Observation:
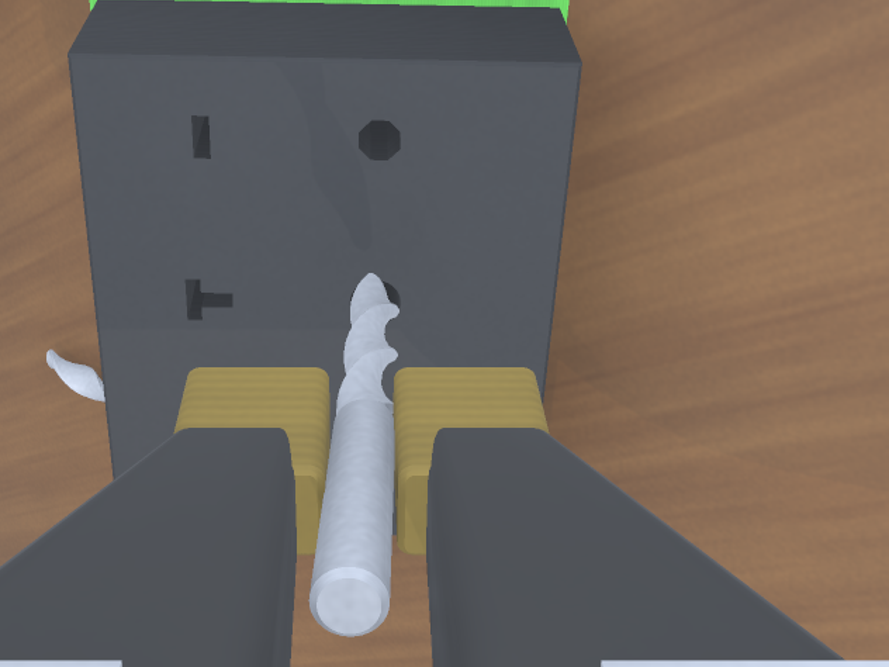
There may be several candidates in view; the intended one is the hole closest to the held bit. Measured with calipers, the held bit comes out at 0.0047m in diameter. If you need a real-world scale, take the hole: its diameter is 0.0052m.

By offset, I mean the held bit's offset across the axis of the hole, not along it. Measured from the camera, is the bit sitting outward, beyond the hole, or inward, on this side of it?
Inward
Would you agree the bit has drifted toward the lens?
Yes
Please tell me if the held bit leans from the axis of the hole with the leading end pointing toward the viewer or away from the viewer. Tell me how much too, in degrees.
11 degrees away
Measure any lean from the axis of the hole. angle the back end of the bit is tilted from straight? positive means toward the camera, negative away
+11°
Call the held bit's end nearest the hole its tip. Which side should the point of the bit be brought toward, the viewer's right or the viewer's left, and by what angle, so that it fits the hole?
The viewer's left, 2°
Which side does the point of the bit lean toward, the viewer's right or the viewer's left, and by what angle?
The viewer's right, 2°
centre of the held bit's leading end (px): (376, 294)
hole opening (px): (375, 302)
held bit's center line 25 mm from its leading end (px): (367, 392)
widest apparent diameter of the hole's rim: 51 px
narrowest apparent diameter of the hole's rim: 44 px
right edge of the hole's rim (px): (400, 302)
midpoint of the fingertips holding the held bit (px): (361, 406)
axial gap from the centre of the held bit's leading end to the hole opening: 4.5 mm
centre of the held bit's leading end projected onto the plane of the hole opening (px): (375, 272)
